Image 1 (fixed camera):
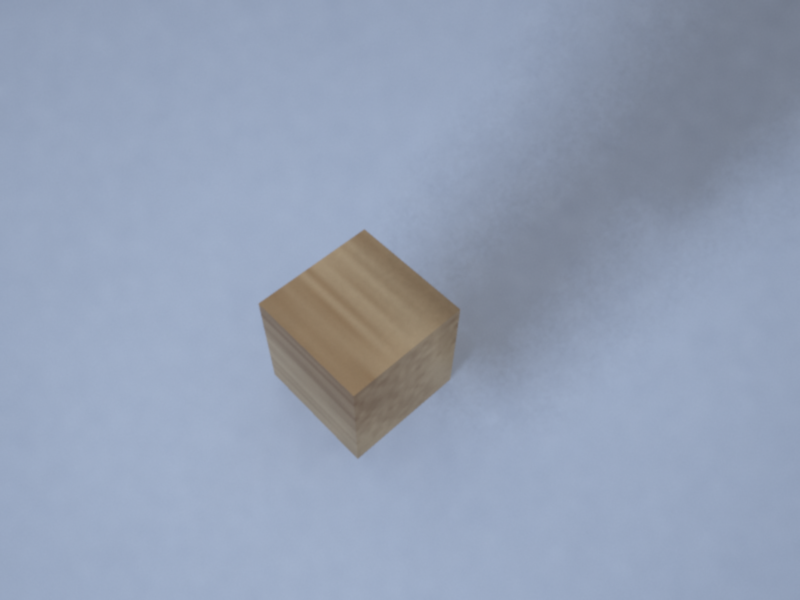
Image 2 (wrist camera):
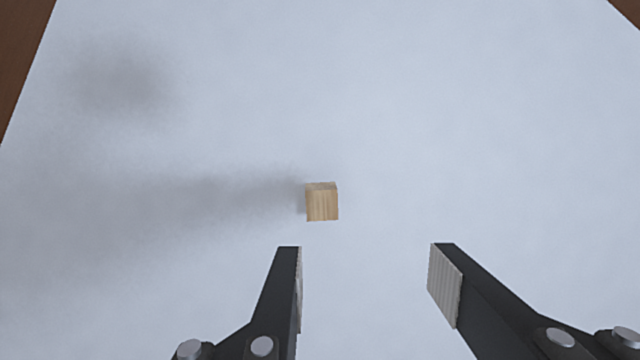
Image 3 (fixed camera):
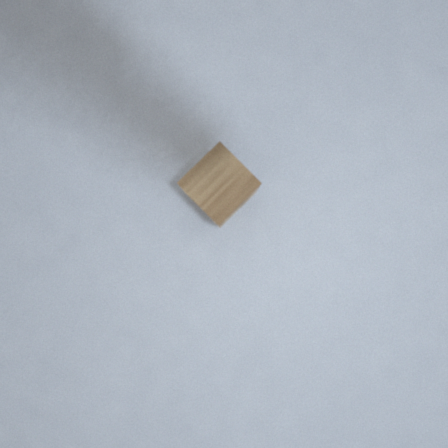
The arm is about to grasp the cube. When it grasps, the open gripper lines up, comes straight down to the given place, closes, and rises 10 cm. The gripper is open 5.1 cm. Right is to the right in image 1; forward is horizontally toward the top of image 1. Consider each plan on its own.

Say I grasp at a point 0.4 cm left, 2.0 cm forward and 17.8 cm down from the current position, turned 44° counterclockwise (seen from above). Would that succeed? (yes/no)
no

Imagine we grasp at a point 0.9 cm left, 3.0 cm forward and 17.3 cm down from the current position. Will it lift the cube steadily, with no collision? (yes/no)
yes

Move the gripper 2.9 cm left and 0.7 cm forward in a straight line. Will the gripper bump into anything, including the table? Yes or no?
No
